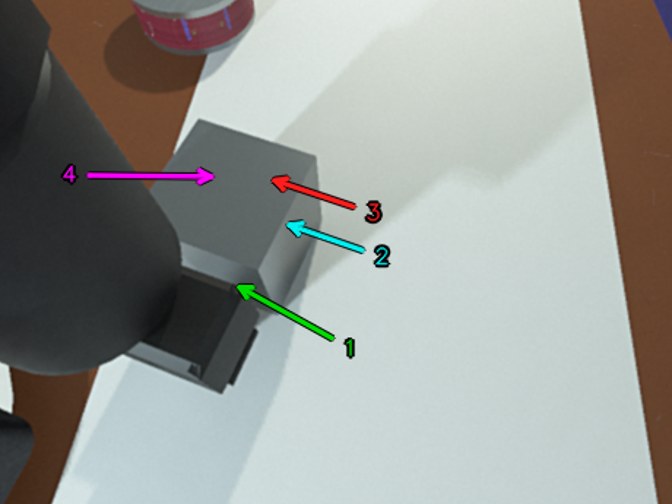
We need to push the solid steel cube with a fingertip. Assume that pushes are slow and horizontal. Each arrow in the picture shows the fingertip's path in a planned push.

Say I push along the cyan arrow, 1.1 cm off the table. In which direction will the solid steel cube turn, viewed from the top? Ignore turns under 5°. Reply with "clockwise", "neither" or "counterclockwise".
counterclockwise
